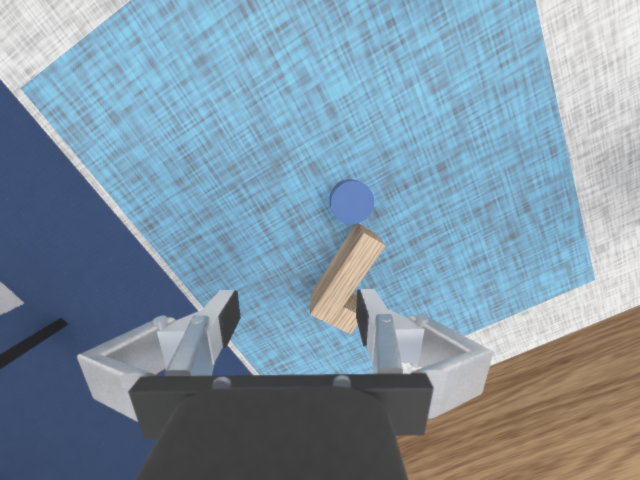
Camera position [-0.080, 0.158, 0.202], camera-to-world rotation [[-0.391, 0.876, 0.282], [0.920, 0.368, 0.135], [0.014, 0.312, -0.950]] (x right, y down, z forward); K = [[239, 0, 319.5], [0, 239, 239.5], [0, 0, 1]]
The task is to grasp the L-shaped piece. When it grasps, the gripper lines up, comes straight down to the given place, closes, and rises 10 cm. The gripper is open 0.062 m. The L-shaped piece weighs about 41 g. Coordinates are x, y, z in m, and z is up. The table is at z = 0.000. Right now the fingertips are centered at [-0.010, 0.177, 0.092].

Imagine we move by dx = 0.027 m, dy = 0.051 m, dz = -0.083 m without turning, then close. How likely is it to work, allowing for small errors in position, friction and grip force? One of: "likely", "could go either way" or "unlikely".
could go either way

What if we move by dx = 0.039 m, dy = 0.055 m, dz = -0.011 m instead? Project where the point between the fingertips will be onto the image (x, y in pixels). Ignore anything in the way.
[356, 370]

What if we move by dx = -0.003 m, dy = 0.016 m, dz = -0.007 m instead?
[328, 301]

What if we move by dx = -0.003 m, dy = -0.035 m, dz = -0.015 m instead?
[244, 263]

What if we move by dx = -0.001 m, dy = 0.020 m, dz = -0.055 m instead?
[328, 269]
